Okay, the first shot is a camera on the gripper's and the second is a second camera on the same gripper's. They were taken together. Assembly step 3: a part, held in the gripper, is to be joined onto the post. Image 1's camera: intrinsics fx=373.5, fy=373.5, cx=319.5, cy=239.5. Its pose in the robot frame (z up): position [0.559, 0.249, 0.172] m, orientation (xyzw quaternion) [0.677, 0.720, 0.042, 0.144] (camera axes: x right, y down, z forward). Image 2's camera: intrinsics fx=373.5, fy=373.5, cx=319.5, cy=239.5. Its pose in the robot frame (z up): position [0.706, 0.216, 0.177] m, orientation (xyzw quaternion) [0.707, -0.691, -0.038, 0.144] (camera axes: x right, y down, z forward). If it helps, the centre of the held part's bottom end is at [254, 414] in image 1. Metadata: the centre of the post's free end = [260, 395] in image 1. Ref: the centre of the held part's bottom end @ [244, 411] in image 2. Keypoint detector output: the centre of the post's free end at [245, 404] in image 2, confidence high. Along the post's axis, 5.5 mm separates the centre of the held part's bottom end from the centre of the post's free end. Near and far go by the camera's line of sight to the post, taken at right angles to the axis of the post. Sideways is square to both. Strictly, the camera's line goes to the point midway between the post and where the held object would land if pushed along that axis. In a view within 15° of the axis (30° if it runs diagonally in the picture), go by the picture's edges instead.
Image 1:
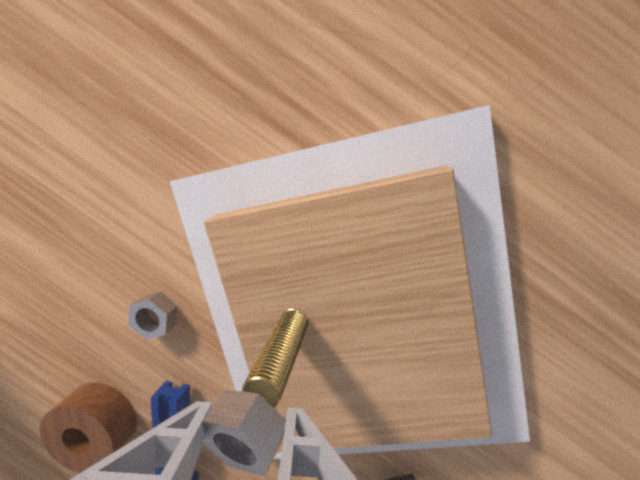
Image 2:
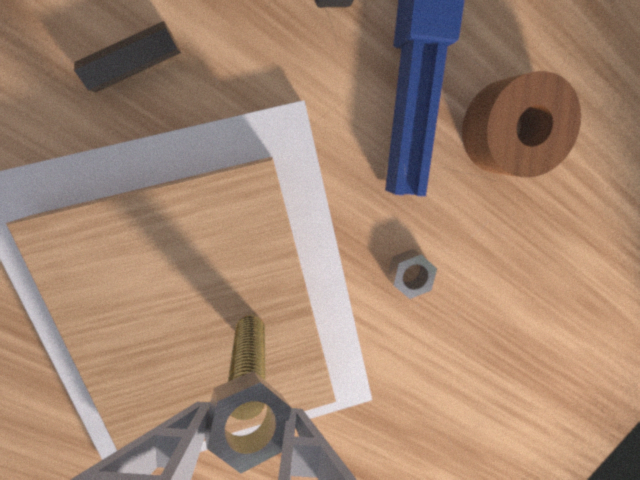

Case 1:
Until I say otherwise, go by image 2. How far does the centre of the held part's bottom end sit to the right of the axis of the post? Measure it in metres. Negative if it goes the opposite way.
-0.0002
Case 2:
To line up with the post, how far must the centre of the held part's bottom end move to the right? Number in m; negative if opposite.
+0.0002
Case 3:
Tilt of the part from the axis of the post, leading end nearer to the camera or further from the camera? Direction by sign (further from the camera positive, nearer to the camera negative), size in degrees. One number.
+18
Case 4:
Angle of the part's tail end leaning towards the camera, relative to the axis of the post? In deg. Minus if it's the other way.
+18
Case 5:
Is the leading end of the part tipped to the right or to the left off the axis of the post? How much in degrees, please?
11° left
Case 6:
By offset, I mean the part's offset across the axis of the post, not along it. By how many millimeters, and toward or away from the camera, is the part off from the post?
2.0 mm toward the camera.
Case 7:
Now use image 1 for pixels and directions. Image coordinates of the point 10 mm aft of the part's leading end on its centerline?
[234, 448]
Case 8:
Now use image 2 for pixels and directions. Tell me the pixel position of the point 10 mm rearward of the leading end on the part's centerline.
[250, 427]
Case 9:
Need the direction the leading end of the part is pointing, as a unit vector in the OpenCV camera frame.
[-0.36, 0.04, 0.93]
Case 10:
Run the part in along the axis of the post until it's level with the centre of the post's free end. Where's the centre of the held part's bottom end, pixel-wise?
[245, 398]
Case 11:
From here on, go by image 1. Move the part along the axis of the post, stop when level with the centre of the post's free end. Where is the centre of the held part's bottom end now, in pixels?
[260, 401]
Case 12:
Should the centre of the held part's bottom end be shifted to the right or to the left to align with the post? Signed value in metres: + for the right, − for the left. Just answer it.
-0.0008
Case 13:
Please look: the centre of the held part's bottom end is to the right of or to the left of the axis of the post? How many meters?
0.0008 m right
